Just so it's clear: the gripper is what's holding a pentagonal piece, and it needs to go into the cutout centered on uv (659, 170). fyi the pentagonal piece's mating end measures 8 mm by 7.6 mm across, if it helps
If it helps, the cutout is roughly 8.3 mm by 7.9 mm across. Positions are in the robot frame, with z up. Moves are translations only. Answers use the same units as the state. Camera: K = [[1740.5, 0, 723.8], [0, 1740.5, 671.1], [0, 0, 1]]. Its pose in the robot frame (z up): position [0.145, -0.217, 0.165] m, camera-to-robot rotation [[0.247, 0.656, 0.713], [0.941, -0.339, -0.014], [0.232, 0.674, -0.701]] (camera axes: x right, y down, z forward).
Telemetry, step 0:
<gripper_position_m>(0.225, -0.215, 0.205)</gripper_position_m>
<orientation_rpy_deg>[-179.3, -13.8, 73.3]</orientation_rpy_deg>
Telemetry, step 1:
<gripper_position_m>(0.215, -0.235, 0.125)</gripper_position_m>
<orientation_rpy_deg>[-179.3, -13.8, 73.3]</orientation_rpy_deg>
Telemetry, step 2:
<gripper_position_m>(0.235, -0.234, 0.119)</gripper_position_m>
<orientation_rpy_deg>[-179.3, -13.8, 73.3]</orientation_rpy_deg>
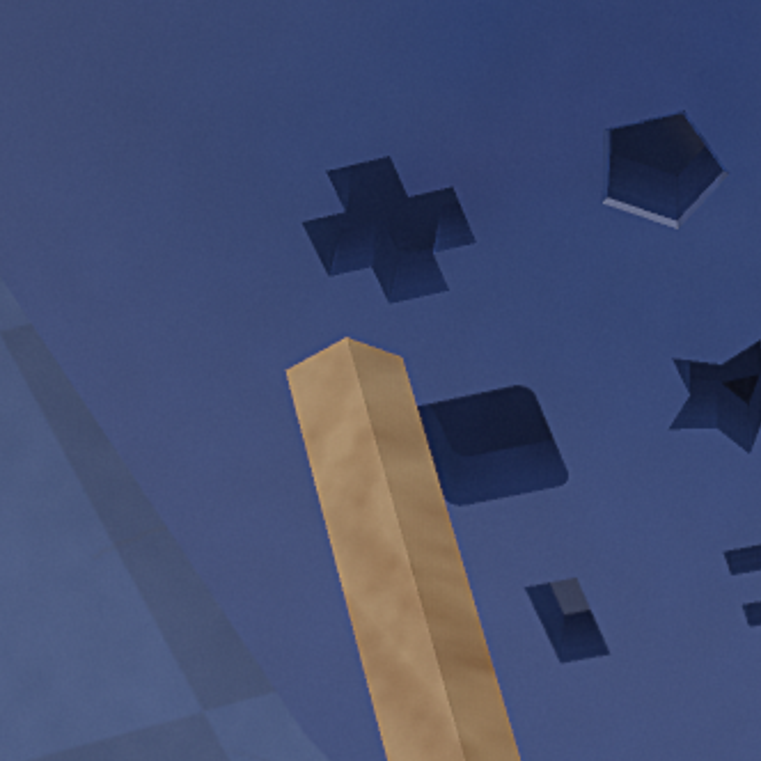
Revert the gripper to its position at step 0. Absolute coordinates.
(0.225, -0.215, 0.205)
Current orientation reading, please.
[-179.3, -13.8, 73.3]
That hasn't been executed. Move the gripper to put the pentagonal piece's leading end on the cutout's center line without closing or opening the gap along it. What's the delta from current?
(-0.004, 0.023, 0.006)
